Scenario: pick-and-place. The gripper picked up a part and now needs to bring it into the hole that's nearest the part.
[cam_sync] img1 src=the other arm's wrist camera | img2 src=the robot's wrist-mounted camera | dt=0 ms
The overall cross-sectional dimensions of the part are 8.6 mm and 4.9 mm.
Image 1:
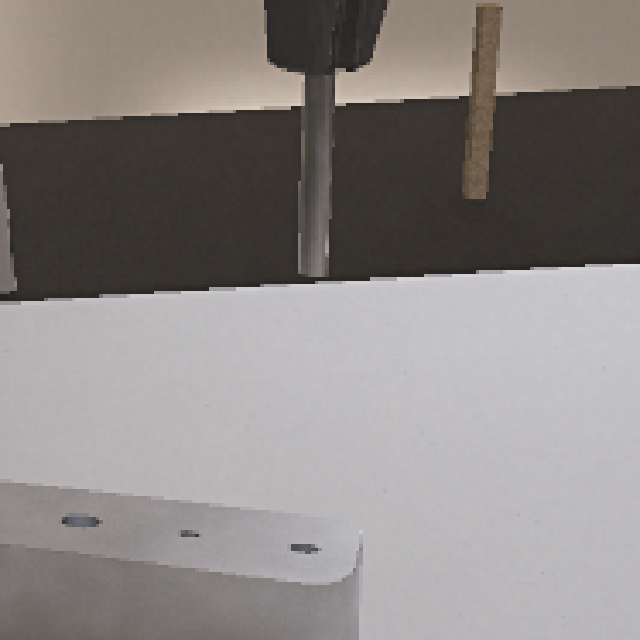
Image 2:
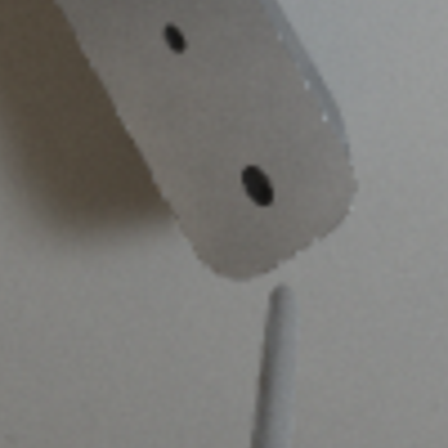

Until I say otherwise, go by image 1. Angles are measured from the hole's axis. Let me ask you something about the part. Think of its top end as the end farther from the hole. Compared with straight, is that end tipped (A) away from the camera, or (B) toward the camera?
B
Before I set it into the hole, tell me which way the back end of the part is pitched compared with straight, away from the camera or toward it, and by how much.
Toward the camera by 5°
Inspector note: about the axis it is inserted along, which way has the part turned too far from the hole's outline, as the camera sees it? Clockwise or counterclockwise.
clockwise
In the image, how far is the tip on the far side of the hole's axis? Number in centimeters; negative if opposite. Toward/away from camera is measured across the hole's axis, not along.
0.54
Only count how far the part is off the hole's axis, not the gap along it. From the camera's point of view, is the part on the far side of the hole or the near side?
The far side
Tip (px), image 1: [311, 272]
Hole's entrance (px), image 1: [304, 548]
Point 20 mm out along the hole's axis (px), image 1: [305, 486]
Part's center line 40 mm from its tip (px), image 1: [318, 117]
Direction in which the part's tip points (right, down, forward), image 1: [0.04, 0.84, 0.54]
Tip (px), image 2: [284, 314]
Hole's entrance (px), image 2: [257, 185]
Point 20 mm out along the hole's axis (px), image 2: [256, 215]
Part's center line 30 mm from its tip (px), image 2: [273, 420]
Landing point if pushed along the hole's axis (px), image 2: [279, 170]
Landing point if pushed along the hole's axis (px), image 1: [306, 538]
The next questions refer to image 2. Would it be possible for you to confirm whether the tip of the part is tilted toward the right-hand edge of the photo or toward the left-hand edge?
It is tilted toward the right-hand edge.
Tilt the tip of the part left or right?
Left
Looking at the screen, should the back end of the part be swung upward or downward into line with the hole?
upward
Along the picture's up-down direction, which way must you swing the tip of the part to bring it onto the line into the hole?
Downward
